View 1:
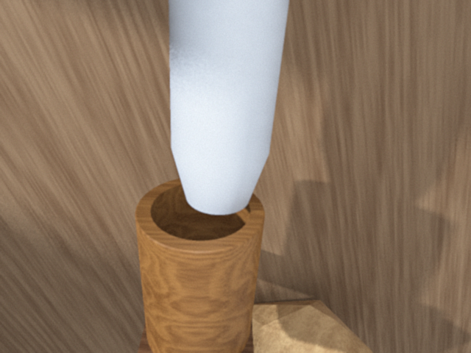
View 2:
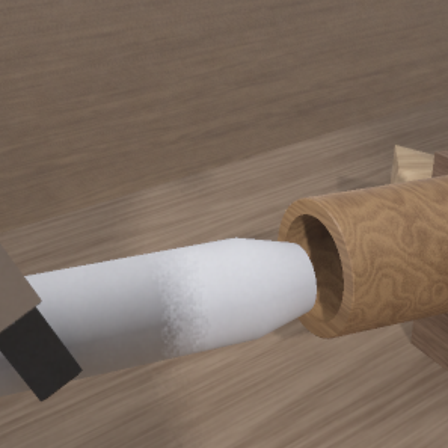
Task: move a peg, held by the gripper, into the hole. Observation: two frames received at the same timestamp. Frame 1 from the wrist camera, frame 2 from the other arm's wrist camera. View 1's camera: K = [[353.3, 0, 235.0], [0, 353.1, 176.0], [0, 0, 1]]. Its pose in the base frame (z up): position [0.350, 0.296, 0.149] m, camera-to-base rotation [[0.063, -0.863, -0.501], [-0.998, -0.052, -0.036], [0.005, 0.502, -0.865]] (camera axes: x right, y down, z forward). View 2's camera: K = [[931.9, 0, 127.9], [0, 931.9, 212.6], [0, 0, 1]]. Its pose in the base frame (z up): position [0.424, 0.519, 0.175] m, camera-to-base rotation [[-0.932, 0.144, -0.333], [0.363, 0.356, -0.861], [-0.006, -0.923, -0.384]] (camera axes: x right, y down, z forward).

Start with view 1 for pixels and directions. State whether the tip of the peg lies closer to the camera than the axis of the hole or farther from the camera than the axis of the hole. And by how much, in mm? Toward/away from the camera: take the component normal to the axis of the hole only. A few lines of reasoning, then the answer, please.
View 1: leading end at (217,196), hole at (201,208)
View 2: leading end at (297,277), hole at (312,268)
Let g be the gap along the axis, d the offset away from view 1's camera, and s the offset to the right in view 1
s ≈ 5.5 mm
In view 1 it looks 4.1 mm out along the axis: 0.82 g + 0.58 d - 0.02 s = 4.1
In view 2 it looks 1.9 mm across the axis (down is positive): 0.89 d - 0.46 s = 1.9
Solving: g = 1.6 mm, d = 5.0 mm
Answer: farther, 5.0 mm
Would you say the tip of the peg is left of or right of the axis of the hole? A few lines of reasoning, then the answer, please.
Leading end at (217,196), hole at (201,208)
Gap along the axis ≈ 1.5 mm
Pushed straight in, it lands at (217,200)
Its miss has a component of 16.2 px right
Scale that way ≈ 2.92 px/mm
Offset = 16.2 / 2.92 = 5.5 mm
Answer: right
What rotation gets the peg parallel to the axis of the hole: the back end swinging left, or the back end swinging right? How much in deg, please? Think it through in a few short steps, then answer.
Leading end at (217,196)
50 mm back along its center line: (226,45)
If it were straight, that would be at (224,45)
The difference has a component of 1.8 px right
At about 3.6 px/mm, that's 1.8 / 3.6 = 0.5 mm
Its back end leans asin(0.5 / 50) = 1° that way, so its leading end points left
Answer: left, 1°
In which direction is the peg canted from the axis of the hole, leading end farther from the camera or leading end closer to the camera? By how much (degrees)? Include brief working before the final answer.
If it were straight, the peg would be seen about 57° from end-on
It's seen about 58° from end-on
Its back end leans 58 - 57 = 1° farther from the camera, so its leading end points closer to the camera
Answer: closer, 1°
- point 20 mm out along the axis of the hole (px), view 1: (202,155)
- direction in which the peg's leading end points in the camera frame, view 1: [-0.07, 0.87, 0.49]
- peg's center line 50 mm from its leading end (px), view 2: (147,308)
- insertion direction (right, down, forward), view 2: [0.93, -0.14, 0.33]
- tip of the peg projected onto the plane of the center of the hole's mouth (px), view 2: (302,276)
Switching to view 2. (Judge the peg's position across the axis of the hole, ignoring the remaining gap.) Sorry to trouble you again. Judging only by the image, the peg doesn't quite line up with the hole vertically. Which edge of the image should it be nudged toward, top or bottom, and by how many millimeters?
Top, 1.9 mm
